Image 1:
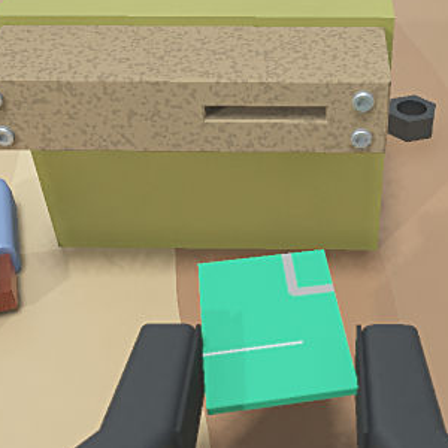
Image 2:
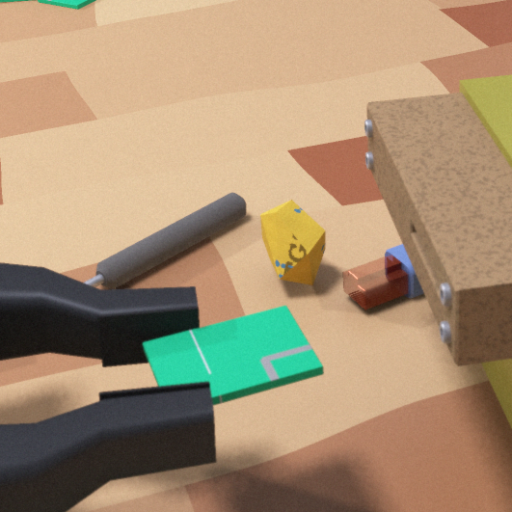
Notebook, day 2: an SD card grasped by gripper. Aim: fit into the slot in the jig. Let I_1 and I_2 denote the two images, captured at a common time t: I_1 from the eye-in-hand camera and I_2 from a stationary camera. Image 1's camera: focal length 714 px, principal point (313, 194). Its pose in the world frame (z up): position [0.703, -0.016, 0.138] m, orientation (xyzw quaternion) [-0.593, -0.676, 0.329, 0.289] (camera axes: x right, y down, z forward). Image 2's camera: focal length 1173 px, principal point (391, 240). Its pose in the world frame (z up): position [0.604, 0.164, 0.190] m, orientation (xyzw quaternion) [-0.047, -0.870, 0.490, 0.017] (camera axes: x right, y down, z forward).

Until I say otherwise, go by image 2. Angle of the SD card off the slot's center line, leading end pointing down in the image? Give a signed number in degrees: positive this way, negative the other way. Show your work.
Leading end at (304, 338)
30 mm back along its center line: (165, 376)
If it were straight, that would be at (161, 358)
The difference has a component of 17.4 px down in the image
At about 4.88 px/mm, that's 17.4 / 4.88 = 3.6 mm
Its back end leans asin(3.6 / 30) = 7° that way, so its leading end points up in the image
Final answer: -7
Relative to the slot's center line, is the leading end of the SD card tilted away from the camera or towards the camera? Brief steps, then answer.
If it were straight, the SD card would be seen about 85° from end-on
It's seen about 77° from end-on
Its back end leans 85 - 77 = 8° towards the camera, so its leading end points away from the camera
Final answer: Away
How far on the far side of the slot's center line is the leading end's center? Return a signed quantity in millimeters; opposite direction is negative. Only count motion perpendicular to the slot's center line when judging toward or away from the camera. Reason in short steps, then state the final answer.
Image 2: leading end at (304, 338), slot at (424, 256)
Image 1: leading end at (261, 259), slot at (265, 114)
Let g be the gap along the axis, d the offset away from image 2's camera, and s the offset downward in image 2
s ≈ 13.6 mm
In image 2 it looks 27.3 mm out along the axis: 0.98 g + 0.2 d - 0.01 s = 27.3
In image 1 it looks 2.7 mm across the axis (right is positive): -0.73 d + 0.68 s = 2.7
Solving: g = 26.2 mm, d = 9.0 mm
Final answer: 9.0
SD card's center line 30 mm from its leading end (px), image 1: (282, 390)
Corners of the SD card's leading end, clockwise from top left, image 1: (198, 263), (323, 248), (323, 256), (199, 270)
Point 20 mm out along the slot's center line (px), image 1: (258, 171)
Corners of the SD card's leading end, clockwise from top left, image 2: (286, 304), (323, 366), (324, 374), (287, 312)
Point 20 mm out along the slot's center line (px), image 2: (329, 268)
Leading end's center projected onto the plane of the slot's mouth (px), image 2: (424, 321)
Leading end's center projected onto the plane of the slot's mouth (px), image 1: (270, 177)
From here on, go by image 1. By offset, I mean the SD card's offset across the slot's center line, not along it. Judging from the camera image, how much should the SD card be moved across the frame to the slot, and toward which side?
2.5 mm toward the left
